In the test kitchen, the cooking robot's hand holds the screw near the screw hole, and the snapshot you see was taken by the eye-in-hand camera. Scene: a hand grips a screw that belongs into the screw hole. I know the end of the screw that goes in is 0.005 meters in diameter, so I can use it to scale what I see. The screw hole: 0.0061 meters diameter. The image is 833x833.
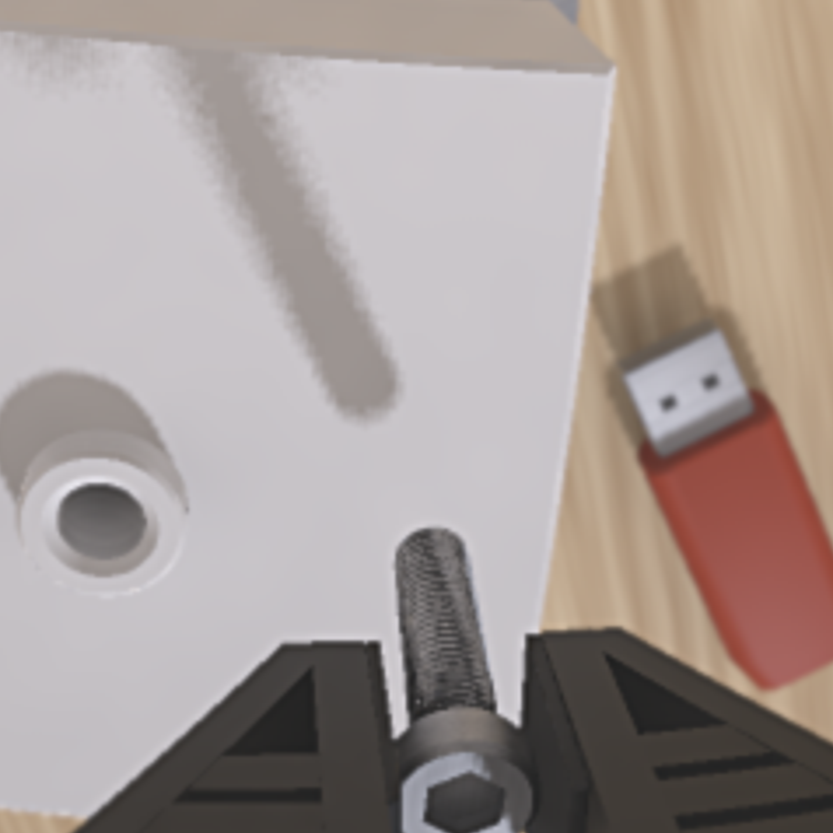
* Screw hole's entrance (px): (99, 527)
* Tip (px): (431, 557)
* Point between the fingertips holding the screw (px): (449, 721)
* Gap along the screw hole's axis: 3.5 mm
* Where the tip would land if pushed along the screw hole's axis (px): (426, 533)

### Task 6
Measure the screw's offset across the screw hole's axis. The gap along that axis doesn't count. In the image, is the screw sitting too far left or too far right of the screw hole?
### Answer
Right

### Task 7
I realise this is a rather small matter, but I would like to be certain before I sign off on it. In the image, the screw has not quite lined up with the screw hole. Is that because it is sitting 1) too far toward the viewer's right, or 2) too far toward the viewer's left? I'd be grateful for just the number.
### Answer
1

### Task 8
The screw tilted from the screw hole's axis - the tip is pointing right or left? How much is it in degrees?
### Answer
2° right

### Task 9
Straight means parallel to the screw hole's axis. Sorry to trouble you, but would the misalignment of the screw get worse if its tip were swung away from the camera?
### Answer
Yes

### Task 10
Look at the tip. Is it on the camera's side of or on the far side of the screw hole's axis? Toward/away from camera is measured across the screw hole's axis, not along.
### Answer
Far side
